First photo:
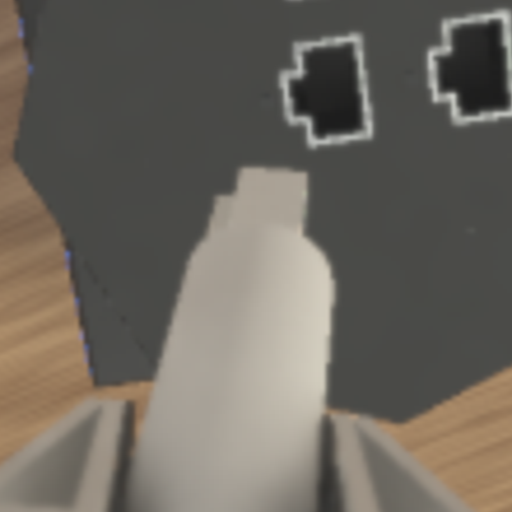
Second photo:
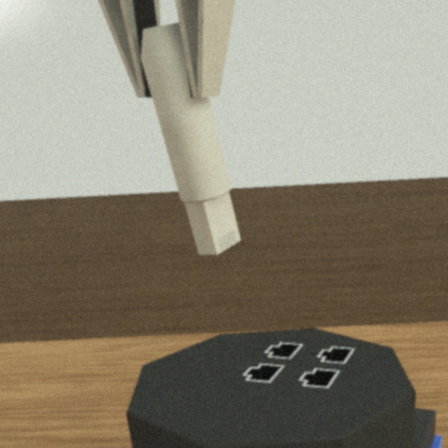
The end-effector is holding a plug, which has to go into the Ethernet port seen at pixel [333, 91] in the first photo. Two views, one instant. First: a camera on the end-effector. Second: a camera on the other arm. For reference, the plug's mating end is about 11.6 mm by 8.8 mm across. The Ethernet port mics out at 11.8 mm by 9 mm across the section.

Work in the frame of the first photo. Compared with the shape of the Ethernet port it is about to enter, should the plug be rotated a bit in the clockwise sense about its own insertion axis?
No
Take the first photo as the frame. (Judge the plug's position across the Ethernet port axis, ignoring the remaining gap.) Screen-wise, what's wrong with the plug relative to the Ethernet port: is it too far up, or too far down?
It's too far down on the screen.
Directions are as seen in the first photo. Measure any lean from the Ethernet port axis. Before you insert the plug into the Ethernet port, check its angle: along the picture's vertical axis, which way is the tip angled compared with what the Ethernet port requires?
Up
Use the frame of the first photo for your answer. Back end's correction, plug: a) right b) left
a
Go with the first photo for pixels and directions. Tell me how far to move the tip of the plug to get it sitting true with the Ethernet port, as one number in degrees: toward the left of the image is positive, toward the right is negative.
5°
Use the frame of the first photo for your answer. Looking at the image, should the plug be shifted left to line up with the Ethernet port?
No
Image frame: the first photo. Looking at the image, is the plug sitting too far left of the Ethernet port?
Yes
